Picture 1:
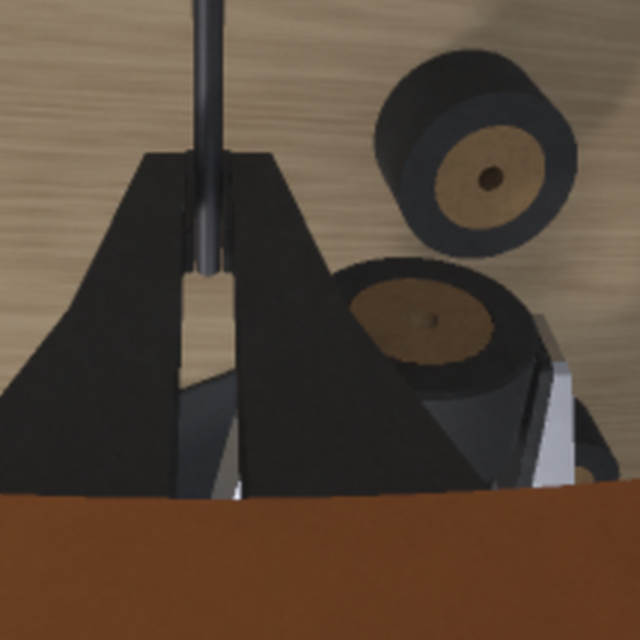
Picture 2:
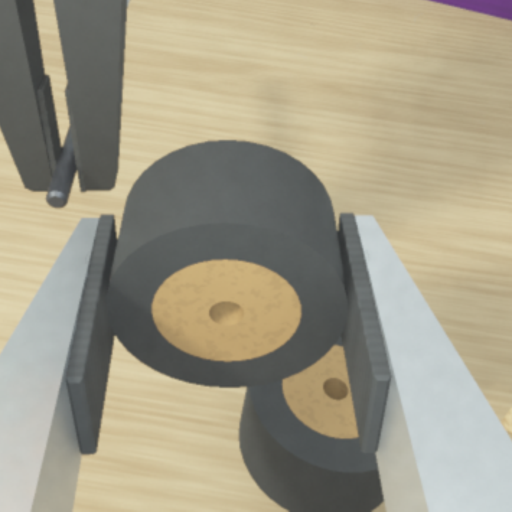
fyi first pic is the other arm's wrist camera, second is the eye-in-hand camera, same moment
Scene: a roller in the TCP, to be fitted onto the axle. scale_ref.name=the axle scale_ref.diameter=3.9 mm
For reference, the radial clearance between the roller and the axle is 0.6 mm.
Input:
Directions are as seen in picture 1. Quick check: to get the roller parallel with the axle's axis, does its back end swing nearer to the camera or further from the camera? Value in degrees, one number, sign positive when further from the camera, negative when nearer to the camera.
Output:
-1
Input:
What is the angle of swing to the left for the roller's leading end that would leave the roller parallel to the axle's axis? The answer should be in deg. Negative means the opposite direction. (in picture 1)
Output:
+1
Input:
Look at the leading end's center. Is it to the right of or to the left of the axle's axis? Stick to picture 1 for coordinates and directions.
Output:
right
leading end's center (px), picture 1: (420, 318)
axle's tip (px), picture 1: (208, 271)
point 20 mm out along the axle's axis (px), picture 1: (208, 384)
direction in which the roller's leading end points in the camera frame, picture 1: [0.02, -0.91, -0.42]
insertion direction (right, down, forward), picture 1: [0.00, -0.91, -0.41]
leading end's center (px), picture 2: (228, 222)
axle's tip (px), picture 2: (56, 202)
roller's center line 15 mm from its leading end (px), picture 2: (227, 289)
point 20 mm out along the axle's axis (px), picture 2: (30, 284)
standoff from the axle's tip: 0.75 cm
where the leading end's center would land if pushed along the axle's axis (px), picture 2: (228, 194)
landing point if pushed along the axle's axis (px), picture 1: (426, 274)
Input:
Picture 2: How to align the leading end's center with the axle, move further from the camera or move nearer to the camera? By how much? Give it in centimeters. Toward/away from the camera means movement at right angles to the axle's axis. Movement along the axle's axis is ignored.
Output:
further, 0.74 cm
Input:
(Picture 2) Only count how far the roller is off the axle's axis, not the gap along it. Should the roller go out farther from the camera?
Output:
Yes
